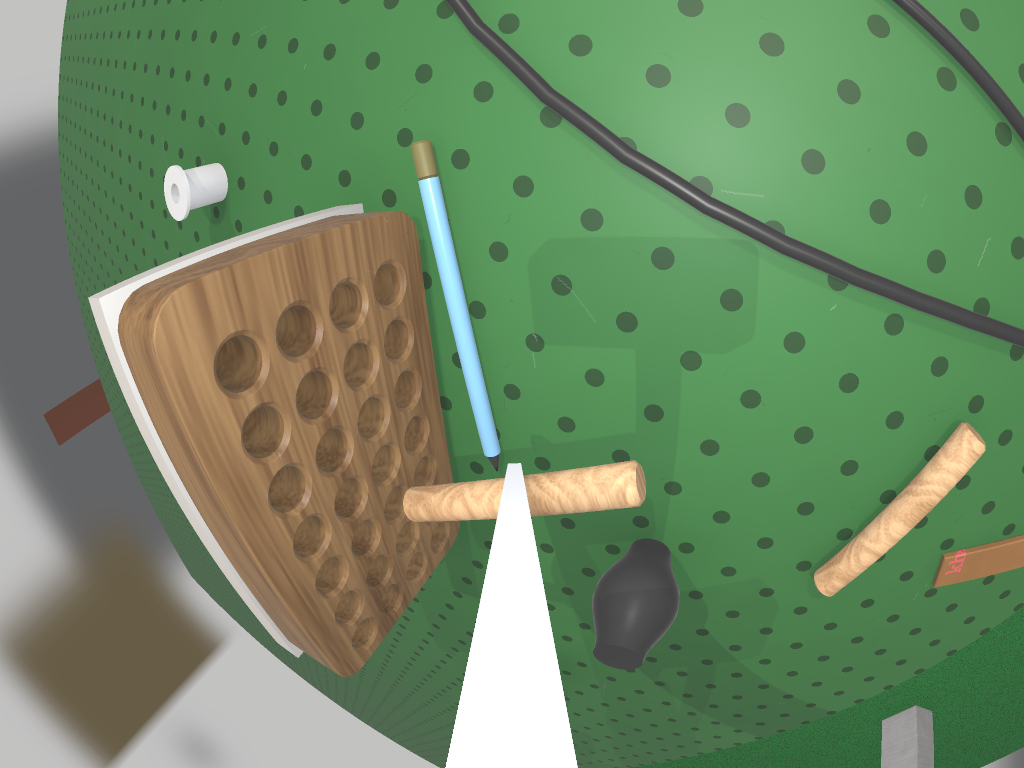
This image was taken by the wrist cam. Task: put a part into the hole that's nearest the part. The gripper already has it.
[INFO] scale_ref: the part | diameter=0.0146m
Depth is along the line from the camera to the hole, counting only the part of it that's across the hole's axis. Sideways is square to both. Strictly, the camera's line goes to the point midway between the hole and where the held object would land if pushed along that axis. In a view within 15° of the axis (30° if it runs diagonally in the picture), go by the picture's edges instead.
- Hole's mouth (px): [397, 504]
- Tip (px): [413, 504]
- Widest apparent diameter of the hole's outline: 36 px
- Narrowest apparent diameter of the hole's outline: 20 px
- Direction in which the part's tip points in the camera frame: [-0.86, 0.20, 0.47]
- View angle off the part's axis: 47 deg
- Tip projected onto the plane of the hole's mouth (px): [403, 500]
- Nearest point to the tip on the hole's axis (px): [408, 508]
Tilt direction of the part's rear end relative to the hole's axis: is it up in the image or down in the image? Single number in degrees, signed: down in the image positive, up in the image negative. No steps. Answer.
-16
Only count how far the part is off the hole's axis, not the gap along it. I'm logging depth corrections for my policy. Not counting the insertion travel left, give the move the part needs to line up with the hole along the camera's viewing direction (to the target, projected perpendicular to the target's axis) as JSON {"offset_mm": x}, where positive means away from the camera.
{"offset_mm": -3}
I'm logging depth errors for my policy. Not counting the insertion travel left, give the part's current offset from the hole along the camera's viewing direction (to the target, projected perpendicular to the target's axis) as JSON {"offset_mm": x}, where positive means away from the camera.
{"offset_mm": 3}
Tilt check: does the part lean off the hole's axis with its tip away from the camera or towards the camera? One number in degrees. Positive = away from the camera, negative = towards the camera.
15
